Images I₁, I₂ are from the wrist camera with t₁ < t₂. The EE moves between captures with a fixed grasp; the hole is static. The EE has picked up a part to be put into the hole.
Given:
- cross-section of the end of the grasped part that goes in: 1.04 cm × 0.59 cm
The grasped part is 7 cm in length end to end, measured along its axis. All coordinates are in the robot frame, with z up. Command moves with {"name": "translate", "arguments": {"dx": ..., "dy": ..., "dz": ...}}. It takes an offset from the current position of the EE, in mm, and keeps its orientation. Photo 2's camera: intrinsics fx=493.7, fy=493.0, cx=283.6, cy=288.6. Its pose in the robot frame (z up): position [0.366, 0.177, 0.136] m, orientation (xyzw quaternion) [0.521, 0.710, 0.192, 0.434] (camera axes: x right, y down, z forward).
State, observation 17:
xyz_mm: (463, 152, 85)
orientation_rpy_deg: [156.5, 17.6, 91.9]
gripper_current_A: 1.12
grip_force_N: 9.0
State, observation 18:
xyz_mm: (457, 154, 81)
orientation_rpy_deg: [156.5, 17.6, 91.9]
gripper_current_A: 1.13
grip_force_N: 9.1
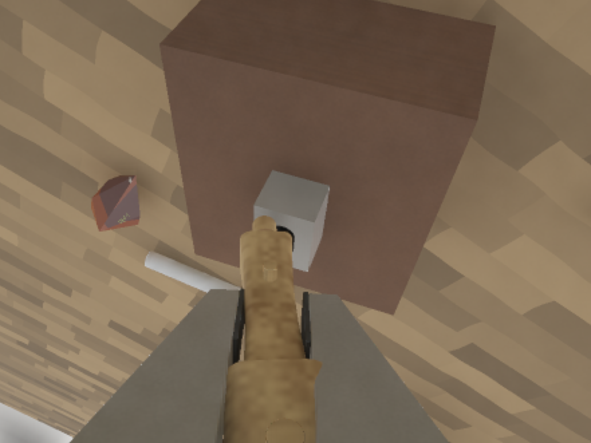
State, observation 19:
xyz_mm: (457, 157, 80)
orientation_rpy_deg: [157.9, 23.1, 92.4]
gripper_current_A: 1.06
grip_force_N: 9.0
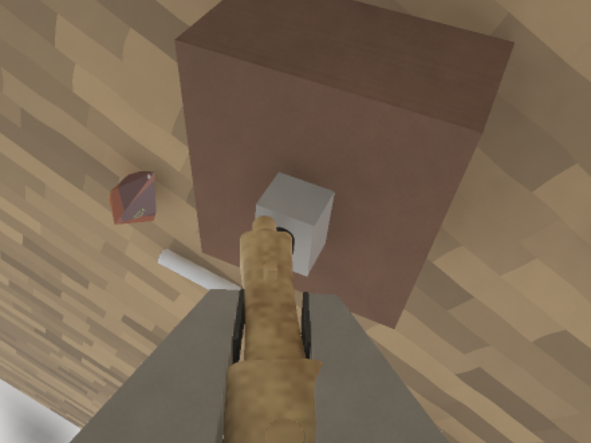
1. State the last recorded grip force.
9.0 N

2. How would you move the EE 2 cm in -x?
{"name": "translate", "arguments": {"dx": -20, "dy": 0, "dz": 0}}
